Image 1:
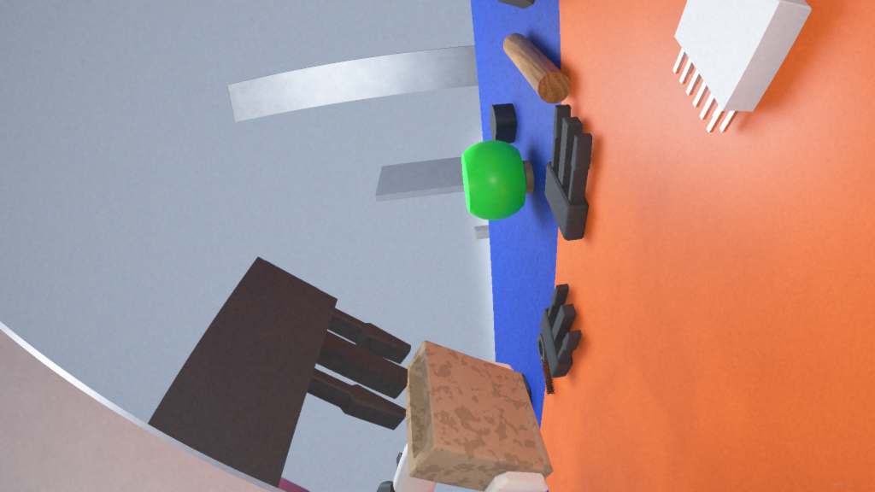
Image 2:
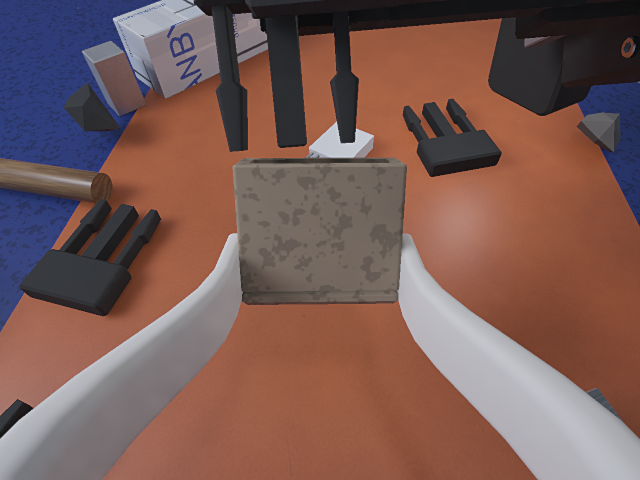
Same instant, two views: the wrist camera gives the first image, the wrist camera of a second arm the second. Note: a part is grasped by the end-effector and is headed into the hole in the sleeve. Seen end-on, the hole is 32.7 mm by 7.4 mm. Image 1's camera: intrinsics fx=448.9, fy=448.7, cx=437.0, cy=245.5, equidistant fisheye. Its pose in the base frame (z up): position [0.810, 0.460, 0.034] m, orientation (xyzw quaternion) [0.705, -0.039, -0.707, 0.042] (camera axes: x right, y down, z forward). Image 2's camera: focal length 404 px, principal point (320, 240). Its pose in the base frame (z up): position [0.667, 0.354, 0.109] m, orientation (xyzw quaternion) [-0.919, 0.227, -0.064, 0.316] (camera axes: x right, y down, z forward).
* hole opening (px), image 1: (416, 402)
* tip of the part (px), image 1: (402, 384)
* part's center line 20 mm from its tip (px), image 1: (335, 353)
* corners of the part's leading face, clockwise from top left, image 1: (411, 344), (405, 417), (393, 431), (400, 358)
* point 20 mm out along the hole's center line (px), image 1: (344, 378)
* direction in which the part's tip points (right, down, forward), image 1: [0.85, 0.47, 0.23]
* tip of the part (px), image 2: (293, 146)
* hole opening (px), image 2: (319, 161)
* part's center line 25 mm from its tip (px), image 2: (282, 28)
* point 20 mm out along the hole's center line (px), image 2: (319, 69)
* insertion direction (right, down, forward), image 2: [0.00, 0.95, 0.32]
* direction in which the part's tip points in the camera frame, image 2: [0.07, 0.97, 0.25]
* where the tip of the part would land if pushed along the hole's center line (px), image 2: (293, 161)
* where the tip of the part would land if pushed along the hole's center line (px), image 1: (414, 388)

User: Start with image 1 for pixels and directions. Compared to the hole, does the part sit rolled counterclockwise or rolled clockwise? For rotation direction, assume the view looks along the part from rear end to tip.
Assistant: clockwise

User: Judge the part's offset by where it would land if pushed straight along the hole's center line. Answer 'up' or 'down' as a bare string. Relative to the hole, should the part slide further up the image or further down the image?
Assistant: down

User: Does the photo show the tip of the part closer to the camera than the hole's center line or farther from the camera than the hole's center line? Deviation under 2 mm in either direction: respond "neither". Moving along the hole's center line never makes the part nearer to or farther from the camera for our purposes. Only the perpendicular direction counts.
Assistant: farther

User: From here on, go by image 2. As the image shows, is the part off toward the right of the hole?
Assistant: No

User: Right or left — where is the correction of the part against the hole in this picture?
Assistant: Right
